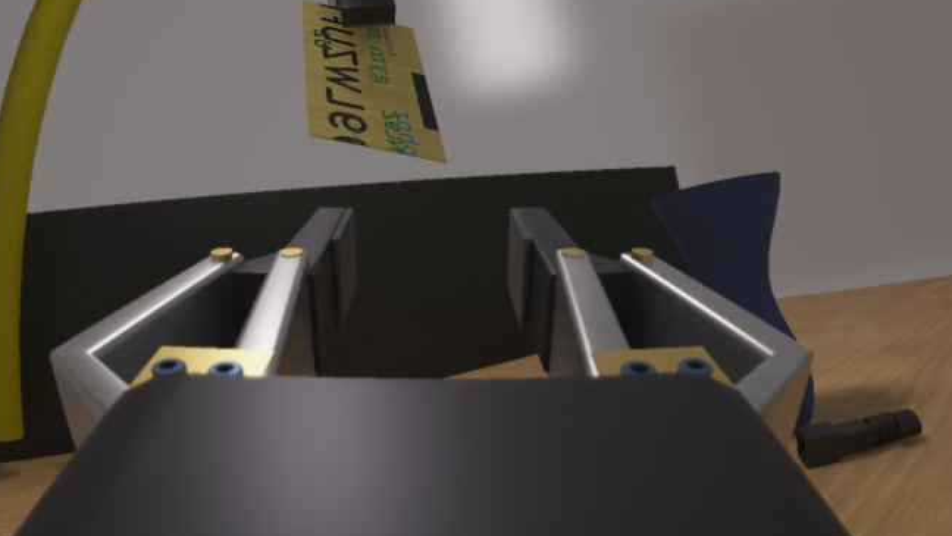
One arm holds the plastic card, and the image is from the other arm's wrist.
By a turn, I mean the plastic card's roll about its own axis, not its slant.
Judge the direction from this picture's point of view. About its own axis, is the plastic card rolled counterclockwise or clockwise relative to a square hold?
Clockwise

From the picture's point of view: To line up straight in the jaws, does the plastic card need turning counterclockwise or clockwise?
Counterclockwise
